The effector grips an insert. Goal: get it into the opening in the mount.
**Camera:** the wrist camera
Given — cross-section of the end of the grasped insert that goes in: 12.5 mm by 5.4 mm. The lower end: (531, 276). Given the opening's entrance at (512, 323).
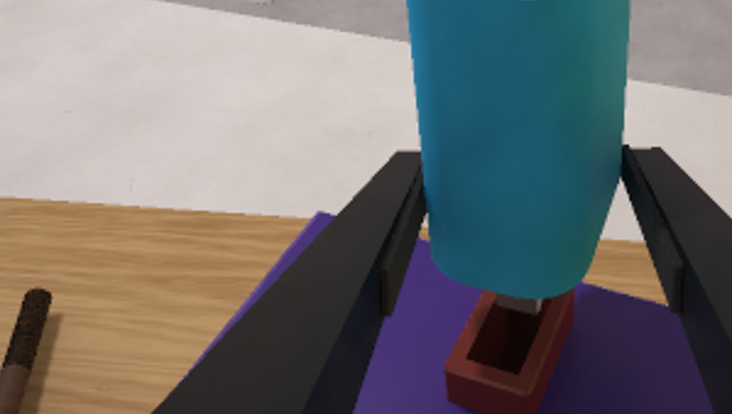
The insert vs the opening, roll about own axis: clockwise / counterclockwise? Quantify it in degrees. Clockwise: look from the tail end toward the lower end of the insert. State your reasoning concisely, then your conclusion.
Across its lower end, its midline runs from (512, 271) to (550, 280)
Matched to the opening, that would run from (513, 271) to (550, 281)
So it's rolled about 2° counterclockwise
So: 2 degrees counterclockwise
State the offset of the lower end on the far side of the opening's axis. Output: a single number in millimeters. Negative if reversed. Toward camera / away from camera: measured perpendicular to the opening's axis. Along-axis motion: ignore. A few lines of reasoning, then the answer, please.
Lower end at (531, 276), opening at (512, 323)
Gap along the axis ≈ 4.4 mm
Pushed straight in, it lands at (531, 299)
Its miss has a component of 23.2 px farther from the camera
Scale that way ≈ 6.04 px/mm
Offset = 23.2 / 6.04 = 3.8 mm
So: 3.8
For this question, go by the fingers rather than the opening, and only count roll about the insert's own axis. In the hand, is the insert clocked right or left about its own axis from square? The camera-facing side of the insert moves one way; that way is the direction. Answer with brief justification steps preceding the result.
Across its lower end, its midline runs from (512, 271) to (550, 280)
Square in the fingers, that would run from (511, 276) to (551, 275)
So it's rolled about 18° left
So: left
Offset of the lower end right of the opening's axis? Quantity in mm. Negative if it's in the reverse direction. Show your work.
Lower end at (531, 276), opening at (512, 323)
Gap along the axis ≈ 4.4 mm
Pushed straight in, it lands at (531, 299)
Its miss has a component of 20.0 px right
Scale that way ≈ 7.61 px/mm
Offset = 20.0 / 7.61 = 2.6 mm
So: 2.6
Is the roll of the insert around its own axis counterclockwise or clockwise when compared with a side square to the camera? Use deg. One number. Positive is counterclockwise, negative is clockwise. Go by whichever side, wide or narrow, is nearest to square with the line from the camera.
-18
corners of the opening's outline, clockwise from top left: (506, 276), (555, 290), (518, 375), (465, 358)
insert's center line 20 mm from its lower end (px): (529, 156)
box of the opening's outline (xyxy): [465, 276, 555, 375]
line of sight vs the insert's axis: 43 degrees
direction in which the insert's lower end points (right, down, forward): [0.02, 0.85, 0.52]
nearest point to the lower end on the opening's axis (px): (511, 299)
